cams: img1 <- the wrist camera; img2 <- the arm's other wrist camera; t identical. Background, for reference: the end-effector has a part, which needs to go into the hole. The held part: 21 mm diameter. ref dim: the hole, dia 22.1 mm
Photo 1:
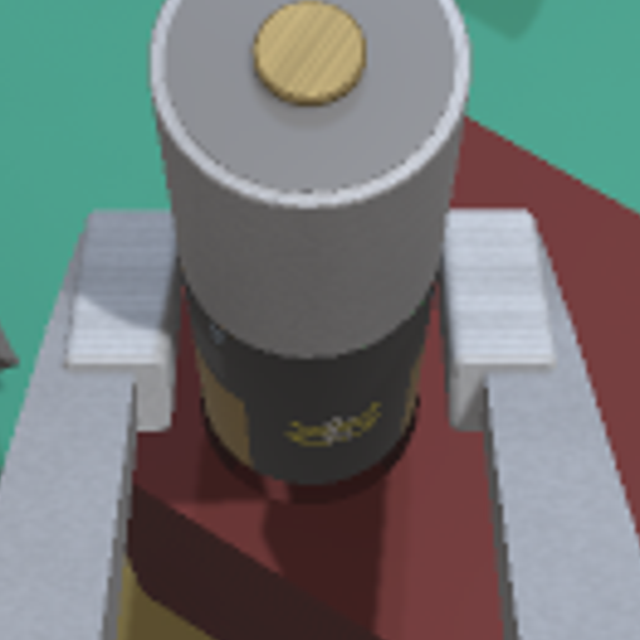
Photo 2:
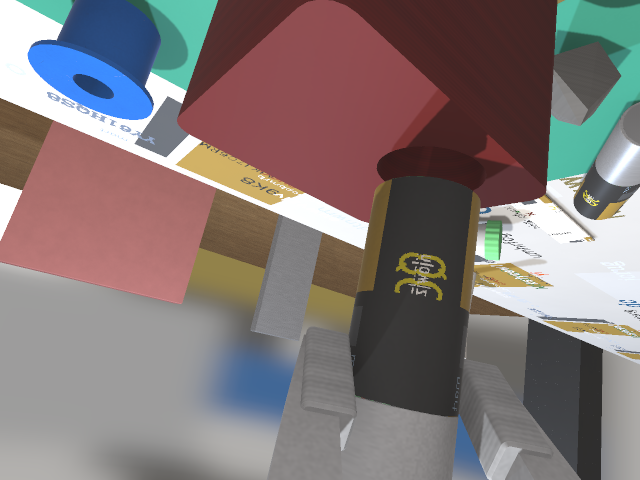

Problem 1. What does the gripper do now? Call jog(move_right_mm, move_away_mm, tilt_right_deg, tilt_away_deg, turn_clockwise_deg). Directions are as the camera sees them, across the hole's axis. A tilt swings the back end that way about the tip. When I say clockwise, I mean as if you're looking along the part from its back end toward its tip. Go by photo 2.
jog(0.0, 0.0, 0, 0, 0)
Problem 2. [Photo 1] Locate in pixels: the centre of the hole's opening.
[309, 398]
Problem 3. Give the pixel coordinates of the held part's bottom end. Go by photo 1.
[309, 382]
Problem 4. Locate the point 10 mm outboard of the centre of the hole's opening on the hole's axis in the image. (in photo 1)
[309, 368]
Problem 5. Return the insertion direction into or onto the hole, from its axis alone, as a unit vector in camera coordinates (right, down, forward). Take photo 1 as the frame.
[0.00, 0.34, 0.94]
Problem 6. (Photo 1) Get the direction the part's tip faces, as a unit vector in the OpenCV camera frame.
[0.00, 0.34, 0.94]
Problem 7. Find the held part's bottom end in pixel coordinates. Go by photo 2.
[425, 198]
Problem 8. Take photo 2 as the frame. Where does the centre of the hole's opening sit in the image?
[429, 174]
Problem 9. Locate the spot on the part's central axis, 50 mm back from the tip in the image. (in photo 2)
[387, 466]
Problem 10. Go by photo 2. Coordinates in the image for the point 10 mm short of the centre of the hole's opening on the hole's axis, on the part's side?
[422, 219]
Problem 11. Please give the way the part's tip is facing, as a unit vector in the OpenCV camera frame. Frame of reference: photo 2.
[0.20, -0.94, 0.27]
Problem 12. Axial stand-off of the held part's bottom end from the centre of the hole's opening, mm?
5.5 mm
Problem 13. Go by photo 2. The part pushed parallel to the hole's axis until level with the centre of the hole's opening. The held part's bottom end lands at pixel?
[429, 174]
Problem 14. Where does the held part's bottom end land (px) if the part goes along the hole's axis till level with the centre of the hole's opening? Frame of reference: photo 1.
[309, 398]
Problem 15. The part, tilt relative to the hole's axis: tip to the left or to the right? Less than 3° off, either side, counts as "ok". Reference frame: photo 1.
ok
